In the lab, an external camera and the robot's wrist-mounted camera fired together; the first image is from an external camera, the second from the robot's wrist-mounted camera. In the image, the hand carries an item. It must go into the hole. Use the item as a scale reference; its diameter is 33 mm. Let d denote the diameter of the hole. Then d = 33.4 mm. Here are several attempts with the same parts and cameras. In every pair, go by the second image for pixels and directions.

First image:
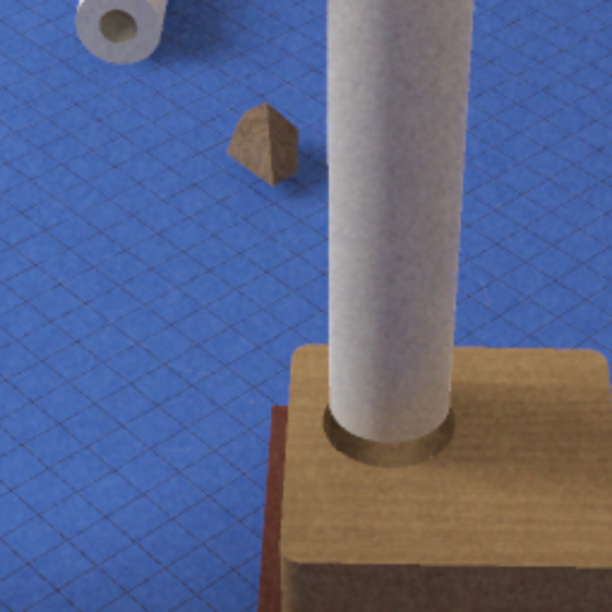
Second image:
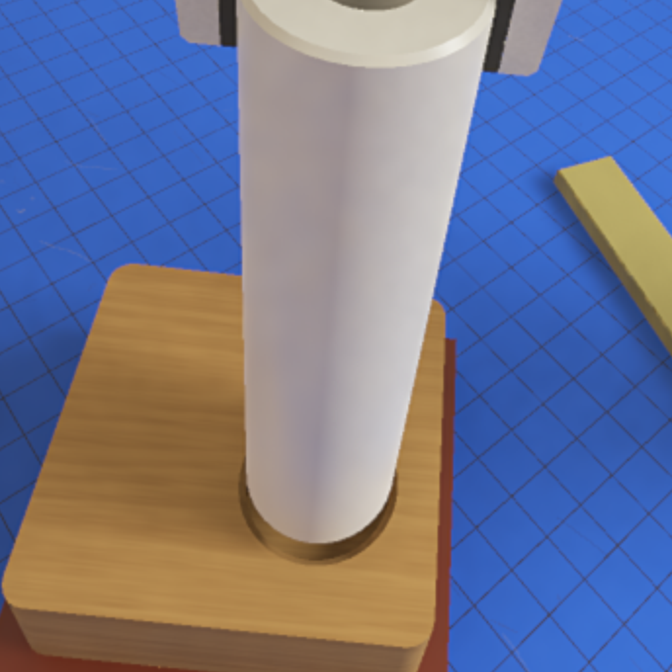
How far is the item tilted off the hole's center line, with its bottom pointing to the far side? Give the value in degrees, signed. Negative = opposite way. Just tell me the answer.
0
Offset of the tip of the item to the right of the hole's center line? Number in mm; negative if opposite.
0.0
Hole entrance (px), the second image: (319, 481)

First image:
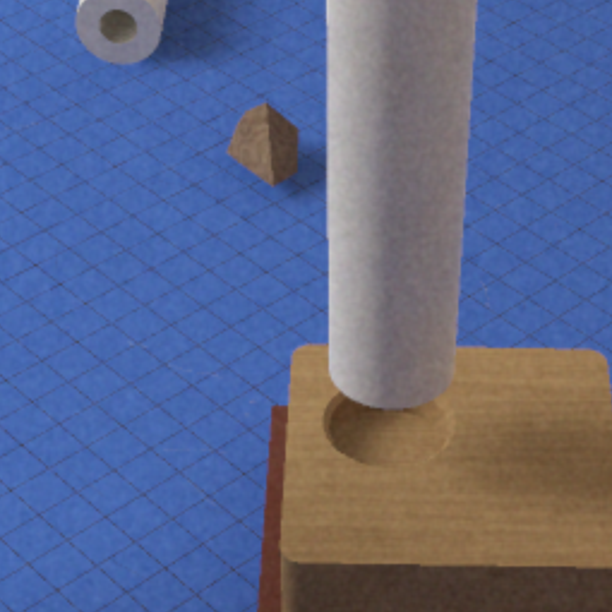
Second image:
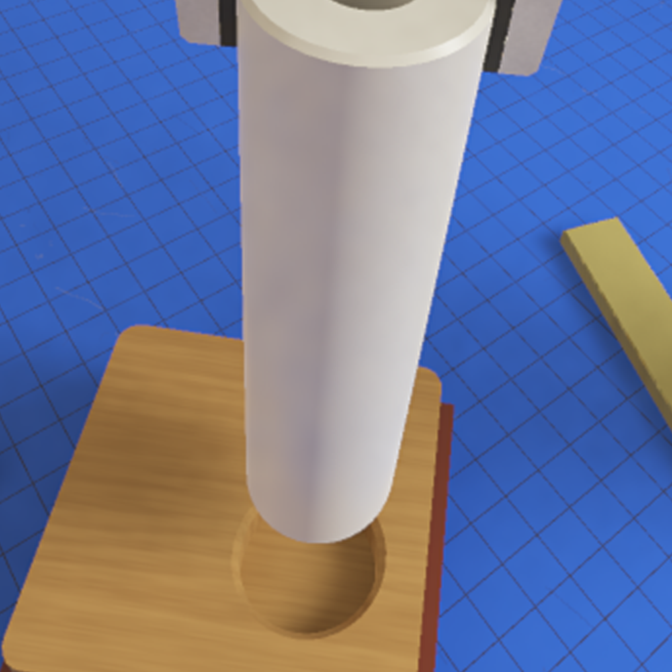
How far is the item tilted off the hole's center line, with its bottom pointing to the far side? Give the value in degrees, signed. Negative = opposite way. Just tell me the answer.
0
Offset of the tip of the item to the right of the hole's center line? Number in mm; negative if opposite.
0.5
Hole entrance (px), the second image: (309, 553)
